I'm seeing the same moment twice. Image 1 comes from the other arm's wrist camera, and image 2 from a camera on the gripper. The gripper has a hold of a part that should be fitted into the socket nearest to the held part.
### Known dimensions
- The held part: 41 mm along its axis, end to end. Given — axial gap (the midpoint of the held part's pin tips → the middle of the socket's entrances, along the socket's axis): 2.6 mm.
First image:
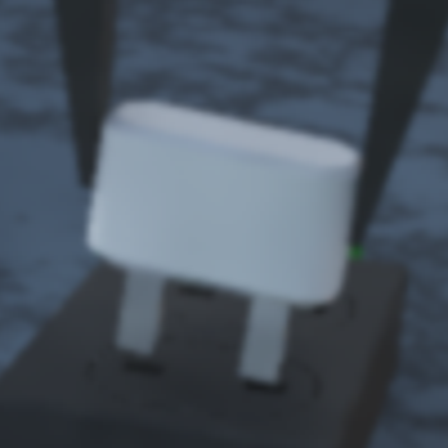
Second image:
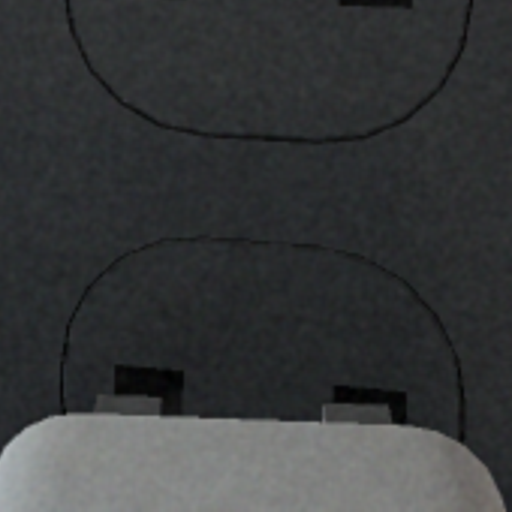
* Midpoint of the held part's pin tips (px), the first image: x=197, y=363
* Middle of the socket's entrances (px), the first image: x=204, y=376
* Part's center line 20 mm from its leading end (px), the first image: x=215, y=255
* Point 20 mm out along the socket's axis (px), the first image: x=212, y=268
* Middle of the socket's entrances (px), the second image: x=257, y=401
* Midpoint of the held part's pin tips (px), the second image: x=241, y=417
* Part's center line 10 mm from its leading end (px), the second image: x=241, y=472
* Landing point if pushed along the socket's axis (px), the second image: x=243, y=404
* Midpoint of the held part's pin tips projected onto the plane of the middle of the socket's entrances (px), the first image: x=196, y=376
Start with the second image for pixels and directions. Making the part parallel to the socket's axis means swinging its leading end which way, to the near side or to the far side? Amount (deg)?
1° to the near side
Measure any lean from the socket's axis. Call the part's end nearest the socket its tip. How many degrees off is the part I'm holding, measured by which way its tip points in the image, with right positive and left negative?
-5°
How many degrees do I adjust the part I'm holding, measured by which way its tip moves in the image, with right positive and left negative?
5°
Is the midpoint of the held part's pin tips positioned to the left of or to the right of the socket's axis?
Left
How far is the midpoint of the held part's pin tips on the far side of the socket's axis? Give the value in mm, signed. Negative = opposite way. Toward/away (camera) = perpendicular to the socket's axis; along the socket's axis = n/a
0.7
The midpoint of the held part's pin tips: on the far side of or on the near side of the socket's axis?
Far side
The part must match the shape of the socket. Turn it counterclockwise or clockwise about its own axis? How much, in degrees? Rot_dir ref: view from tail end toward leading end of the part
1° clockwise
